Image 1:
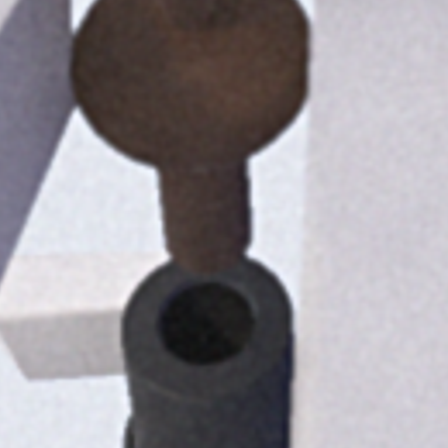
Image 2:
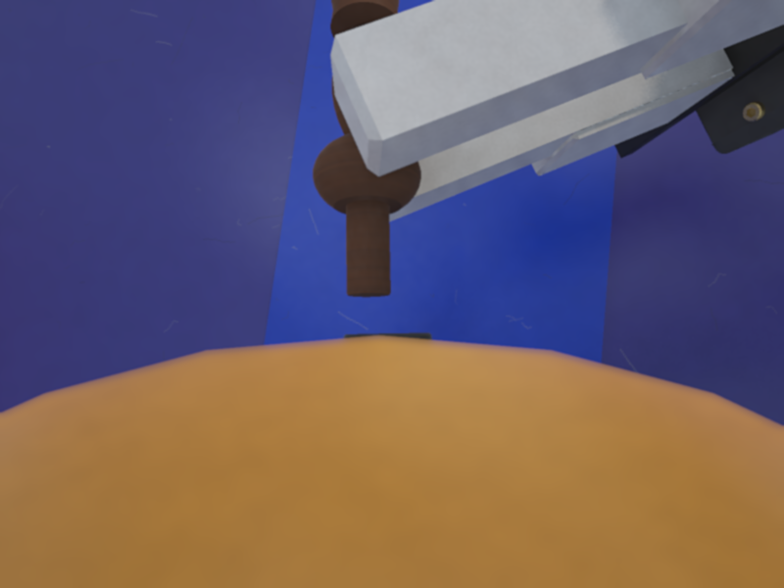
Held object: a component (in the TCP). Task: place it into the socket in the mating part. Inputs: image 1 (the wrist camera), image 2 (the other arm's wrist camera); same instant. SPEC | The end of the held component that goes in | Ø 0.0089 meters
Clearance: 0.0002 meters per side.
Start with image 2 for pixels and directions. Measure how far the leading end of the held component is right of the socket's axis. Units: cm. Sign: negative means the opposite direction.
-0.4

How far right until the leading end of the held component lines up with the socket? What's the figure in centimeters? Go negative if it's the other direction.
+0.4
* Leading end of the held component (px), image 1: (208, 237)
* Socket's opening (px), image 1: (207, 319)
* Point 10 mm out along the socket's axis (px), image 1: (201, 253)
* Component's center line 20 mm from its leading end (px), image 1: (196, 92)
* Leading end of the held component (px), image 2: (368, 295)
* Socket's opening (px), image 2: (387, 333)
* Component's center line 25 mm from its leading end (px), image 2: (367, 173)
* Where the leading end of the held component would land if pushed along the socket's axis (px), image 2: (369, 334)
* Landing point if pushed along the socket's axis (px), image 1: (213, 288)

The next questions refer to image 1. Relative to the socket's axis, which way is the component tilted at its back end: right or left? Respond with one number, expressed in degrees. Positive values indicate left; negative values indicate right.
0
